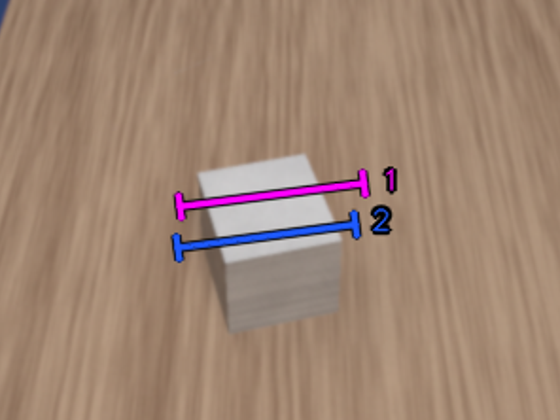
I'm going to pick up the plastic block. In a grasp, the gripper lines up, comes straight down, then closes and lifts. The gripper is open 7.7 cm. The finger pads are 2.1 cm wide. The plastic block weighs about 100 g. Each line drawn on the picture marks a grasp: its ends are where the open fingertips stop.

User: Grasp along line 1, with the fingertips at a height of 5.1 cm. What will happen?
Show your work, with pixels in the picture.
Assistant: Open fingertips: (179, 206) and (363, 183)
Way in: clear.
Between the pads: nothing. They close 0.7 cm short of it.
Answer: The fingers miss it, and close on air.
